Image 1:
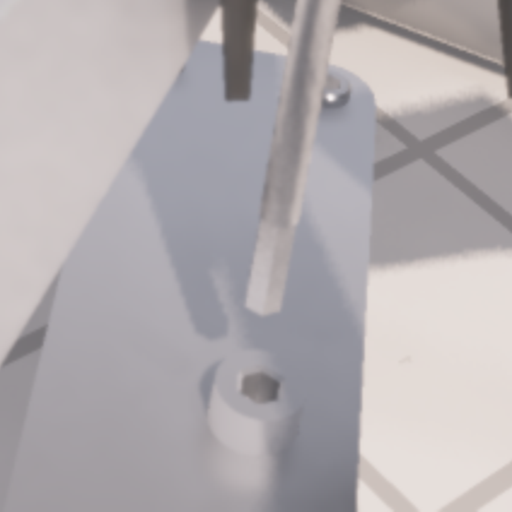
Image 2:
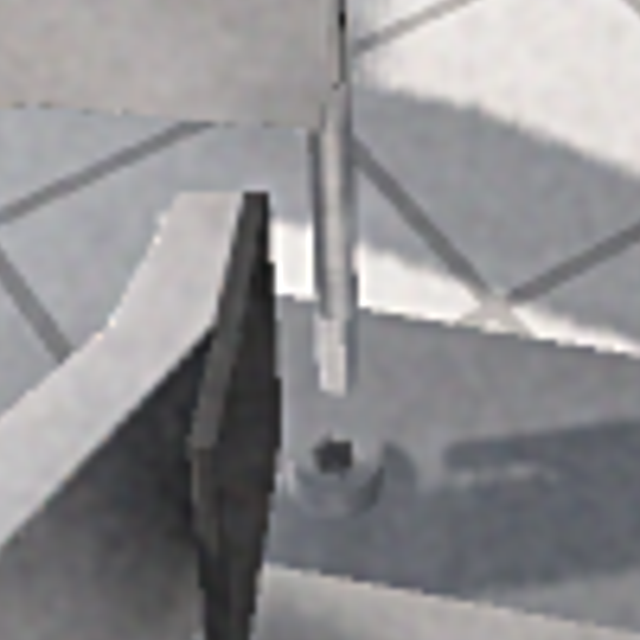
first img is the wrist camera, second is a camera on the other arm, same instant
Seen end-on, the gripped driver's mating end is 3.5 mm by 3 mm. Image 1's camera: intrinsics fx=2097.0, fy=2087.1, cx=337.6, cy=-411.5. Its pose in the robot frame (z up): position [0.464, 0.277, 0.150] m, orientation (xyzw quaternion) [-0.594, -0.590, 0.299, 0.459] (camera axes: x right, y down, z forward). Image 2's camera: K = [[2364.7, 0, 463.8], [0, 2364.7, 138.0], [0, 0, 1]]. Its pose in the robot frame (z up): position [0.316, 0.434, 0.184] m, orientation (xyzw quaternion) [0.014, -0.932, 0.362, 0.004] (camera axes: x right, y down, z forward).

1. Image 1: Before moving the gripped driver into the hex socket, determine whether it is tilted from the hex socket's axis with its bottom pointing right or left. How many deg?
1.8° right

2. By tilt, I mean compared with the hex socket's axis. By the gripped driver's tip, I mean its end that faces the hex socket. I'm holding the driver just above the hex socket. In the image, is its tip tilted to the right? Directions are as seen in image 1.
Yes

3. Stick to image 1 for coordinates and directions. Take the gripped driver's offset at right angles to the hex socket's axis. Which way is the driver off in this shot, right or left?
It's off to the left.
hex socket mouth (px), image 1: [261, 384]
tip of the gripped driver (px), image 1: [262, 303]
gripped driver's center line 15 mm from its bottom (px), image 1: [287, 167]
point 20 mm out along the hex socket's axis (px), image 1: [301, 208]
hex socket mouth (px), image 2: [335, 454]
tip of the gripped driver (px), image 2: [339, 380]
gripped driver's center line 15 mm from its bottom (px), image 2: [335, 264]
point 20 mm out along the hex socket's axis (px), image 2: [330, 313]
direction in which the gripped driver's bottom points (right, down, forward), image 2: [-0.02, 0.70, 0.72]
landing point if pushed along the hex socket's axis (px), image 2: [341, 441]
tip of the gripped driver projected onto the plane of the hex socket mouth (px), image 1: [245, 380]

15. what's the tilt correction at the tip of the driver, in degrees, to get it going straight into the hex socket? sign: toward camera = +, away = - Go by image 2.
-1.9°

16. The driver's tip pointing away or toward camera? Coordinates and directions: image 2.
toward
